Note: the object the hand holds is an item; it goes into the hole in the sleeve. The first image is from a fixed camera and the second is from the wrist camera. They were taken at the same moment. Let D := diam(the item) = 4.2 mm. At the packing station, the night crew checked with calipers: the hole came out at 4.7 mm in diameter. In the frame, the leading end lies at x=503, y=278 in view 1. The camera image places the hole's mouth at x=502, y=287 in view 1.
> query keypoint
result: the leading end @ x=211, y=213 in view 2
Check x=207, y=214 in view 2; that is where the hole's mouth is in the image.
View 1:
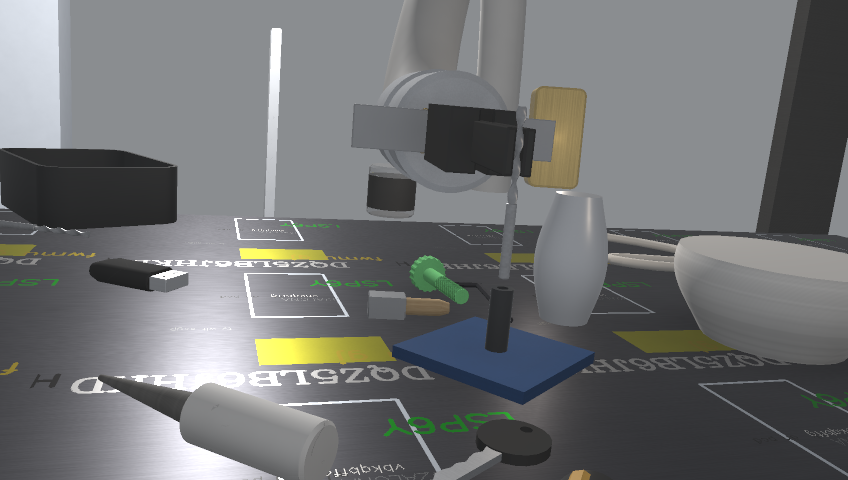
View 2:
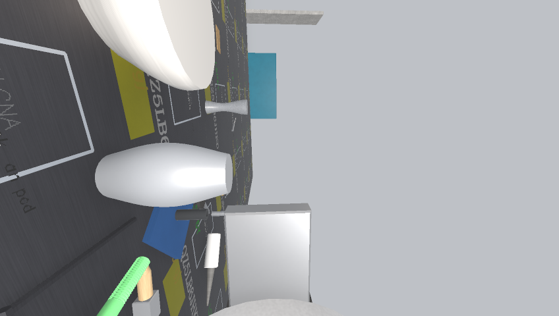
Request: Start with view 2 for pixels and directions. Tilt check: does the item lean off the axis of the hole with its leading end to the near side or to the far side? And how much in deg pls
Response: 0°

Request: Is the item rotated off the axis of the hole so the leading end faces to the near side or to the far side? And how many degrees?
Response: 0°
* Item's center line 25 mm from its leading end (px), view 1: x=510, y=216
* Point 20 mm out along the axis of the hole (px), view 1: x=508, y=239
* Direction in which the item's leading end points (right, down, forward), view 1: [-0.08, 0.98, 0.19]
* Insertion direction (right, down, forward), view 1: [-0.08, 0.98, 0.19]
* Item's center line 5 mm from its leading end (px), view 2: x=217, y=213
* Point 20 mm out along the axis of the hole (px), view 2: x=229, y=213
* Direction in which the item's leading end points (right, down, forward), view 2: [-1.00, 0.01, -0.05]
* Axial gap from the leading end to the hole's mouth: 4 mm
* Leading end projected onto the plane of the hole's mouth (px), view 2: x=207, y=214
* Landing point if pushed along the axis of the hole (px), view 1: x=502, y=287
